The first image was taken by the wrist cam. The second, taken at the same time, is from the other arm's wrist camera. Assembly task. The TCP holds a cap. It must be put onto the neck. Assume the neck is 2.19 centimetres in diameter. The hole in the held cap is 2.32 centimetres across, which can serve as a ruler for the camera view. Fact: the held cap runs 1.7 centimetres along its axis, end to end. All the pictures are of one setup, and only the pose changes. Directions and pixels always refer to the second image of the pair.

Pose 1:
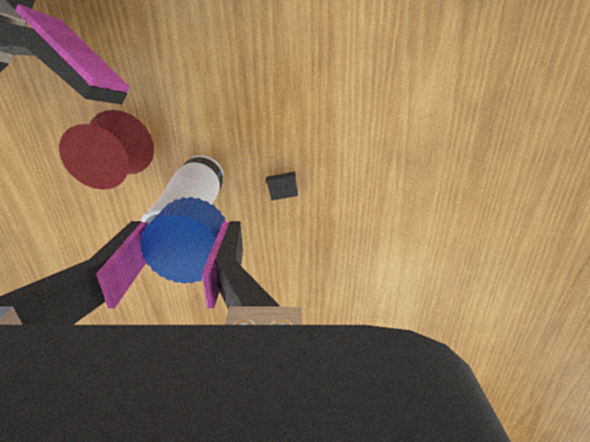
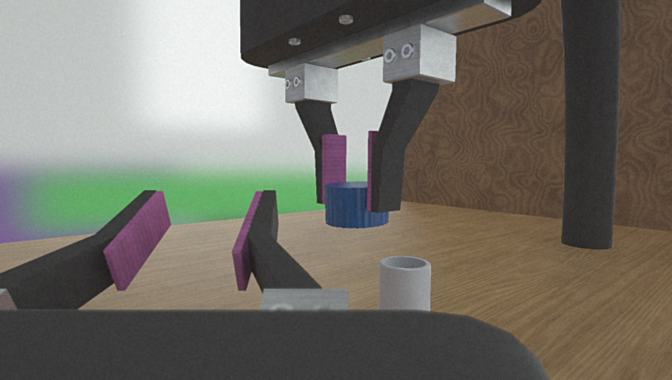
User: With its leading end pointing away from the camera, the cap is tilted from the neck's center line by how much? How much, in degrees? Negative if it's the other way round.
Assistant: 2
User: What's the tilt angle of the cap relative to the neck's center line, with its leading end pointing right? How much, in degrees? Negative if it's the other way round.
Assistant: 2
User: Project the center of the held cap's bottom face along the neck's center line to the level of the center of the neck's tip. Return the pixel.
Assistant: [356, 256]
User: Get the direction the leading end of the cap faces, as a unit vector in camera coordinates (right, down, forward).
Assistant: [0.03, 0.99, 0.12]

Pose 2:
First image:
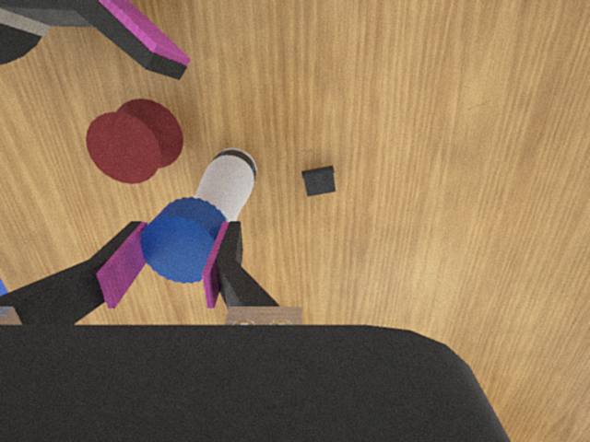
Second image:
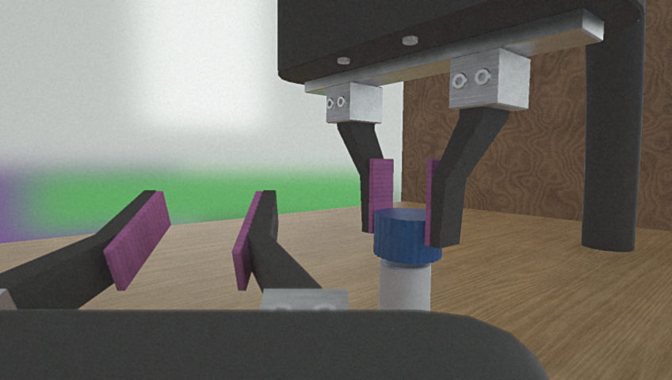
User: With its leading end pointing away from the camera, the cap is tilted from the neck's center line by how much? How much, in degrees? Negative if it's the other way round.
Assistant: 2
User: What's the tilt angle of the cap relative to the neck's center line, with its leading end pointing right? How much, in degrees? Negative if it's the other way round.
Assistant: -2
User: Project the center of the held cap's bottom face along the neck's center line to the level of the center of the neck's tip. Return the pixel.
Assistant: [406, 264]
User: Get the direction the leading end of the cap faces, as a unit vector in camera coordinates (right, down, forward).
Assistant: [-0.03, 0.99, 0.13]
